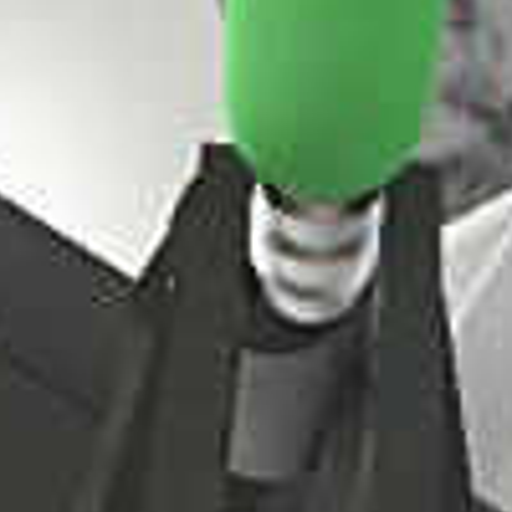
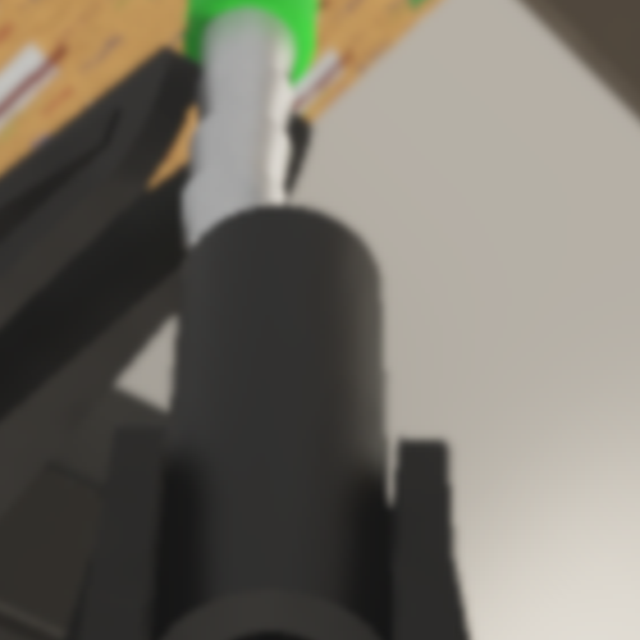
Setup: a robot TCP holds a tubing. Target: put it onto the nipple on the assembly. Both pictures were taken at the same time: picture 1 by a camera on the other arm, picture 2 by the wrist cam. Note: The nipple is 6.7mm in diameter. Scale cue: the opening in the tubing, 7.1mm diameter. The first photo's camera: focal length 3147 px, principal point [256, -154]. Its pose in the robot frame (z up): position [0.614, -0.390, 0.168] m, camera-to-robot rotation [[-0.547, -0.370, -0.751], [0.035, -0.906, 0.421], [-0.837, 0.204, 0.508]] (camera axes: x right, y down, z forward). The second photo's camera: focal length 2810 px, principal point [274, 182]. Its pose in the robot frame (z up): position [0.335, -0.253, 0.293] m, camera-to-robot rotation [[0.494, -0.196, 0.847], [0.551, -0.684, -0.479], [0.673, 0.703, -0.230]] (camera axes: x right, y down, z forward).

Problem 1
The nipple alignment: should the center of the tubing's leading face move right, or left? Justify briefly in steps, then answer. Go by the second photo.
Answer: Leading end at [280, 287], nipple at [229, 261]
Gap along the axis ≈ 4.9 mm
Pushed straight on, it lands at [283, 241]
Its miss has a component of 52.1 px right
Scale that way ≈ 16.33 px/mm
Offset = 52.1 / 16.33 = 3.2 mm
Answer: left
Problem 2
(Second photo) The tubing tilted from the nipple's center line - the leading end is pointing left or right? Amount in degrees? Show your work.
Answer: Leading end at [280, 287]
30 mm back along its center line: [273, 615]
If it were straight, that would be at [259, 632]
The difference has a component of 12.2 px right
At about 19.75 px/mm, that's 12.2 / 19.75 = 0.6 mm
Its tail end leans asin(0.6 / 30) = 1° that way, so its leading end points left
Answer: left, 1°
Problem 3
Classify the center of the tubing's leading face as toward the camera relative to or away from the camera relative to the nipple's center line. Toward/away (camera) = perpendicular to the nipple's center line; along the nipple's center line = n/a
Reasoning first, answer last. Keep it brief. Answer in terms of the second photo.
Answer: The second photo: leading end at [280, 287], nipple at [229, 261]
The first photo: leading end at [277, 244], nipple at [311, 274]
Let g be the gap along the axis, d the offset away from the second photo's camera, and s the offset to the right in the second photo
s ≈ 3.2 mm
In the second photo it looks 1.3 mm out along the axis: 0.58 g + 0.82 d - 0.01 s = 1.3
In the first photo it looks -2.0 mm across the axis (right is positive): -0.45 d - 0.89 s = -2.0
Solving: g = 5.0 mm, d = -1.9 mm
Answer: toward
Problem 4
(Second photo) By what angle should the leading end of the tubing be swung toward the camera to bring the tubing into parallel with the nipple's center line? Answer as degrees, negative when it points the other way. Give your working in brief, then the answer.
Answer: If it were straight, the tubing would be seen about 36° from end-on
It's seen about 33° from end-on
Its tail end leans 36 - 33 = 3° toward the camera, so its leading end points away from the camera
Answer: 3
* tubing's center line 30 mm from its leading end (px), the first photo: [271, 368]
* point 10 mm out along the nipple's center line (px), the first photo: [307, 328]
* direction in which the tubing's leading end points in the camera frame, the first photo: [0.01, -0.38, -0.93]
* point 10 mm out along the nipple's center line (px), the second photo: [221, 359]
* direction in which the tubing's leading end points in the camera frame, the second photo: [0.01, -0.52, 0.85]
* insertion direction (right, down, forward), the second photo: [0.04, -0.55, 0.83]
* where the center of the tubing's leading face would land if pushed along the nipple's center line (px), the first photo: [278, 216]
